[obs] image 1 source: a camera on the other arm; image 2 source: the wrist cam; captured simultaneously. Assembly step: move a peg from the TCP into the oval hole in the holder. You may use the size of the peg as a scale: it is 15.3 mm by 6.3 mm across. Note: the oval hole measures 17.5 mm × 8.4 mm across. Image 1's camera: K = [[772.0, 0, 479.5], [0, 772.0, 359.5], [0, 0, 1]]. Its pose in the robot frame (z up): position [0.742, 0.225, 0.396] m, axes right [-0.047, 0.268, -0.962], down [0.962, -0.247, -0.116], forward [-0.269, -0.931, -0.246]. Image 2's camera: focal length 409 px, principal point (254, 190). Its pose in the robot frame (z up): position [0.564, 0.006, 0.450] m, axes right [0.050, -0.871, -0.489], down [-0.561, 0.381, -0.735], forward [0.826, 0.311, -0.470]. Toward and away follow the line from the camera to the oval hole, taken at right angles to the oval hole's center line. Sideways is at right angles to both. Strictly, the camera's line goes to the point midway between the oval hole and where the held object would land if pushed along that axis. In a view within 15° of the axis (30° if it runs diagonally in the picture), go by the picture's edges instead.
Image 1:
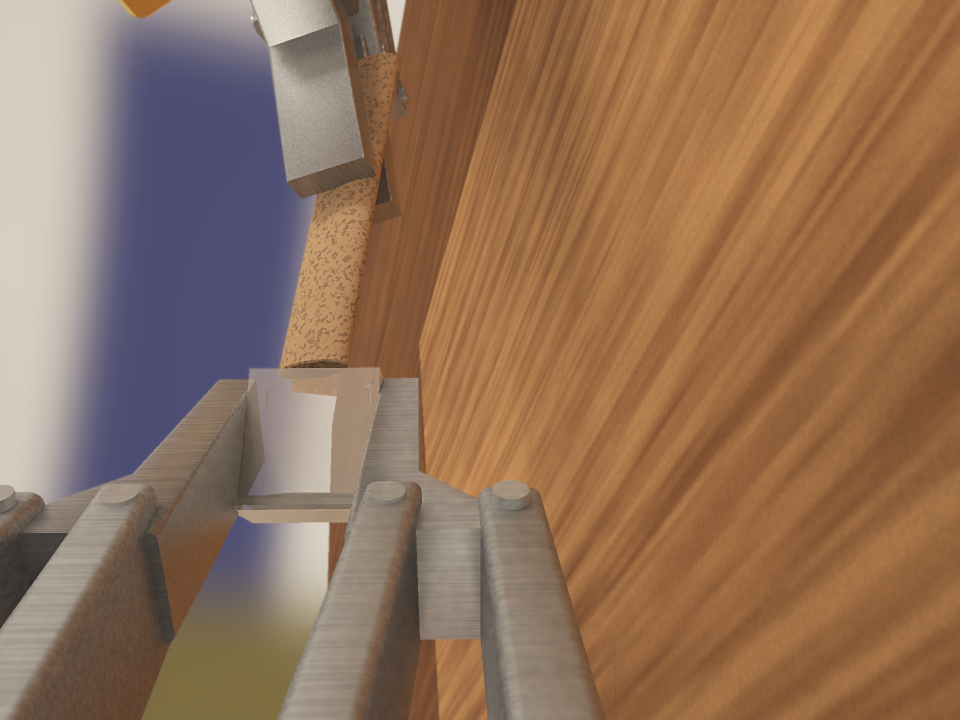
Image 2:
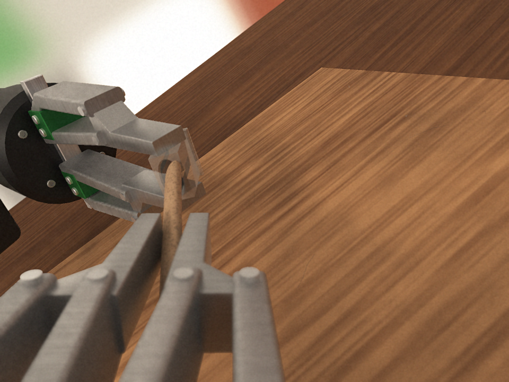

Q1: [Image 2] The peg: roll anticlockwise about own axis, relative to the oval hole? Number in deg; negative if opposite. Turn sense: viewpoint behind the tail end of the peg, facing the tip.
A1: -29

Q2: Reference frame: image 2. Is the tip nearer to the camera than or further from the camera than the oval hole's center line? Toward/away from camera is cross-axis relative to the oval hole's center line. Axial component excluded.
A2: nearer

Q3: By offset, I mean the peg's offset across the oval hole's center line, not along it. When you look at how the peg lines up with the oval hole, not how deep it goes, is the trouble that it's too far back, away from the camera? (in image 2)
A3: No

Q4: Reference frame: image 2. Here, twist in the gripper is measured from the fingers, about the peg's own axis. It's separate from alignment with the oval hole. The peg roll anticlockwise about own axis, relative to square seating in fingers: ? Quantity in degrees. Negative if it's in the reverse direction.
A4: -15
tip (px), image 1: (312, 370)
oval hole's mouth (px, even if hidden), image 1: (321, 380)
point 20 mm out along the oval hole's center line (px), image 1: (327, 278)
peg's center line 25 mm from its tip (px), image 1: (334, 256)
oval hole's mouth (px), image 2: (171, 178)
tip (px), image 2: (173, 176)
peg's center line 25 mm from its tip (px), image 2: (172, 210)
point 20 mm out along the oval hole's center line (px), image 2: (163, 203)
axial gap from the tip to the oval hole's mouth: 2 mm
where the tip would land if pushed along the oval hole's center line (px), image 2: (174, 173)
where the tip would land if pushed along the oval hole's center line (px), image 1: (311, 383)
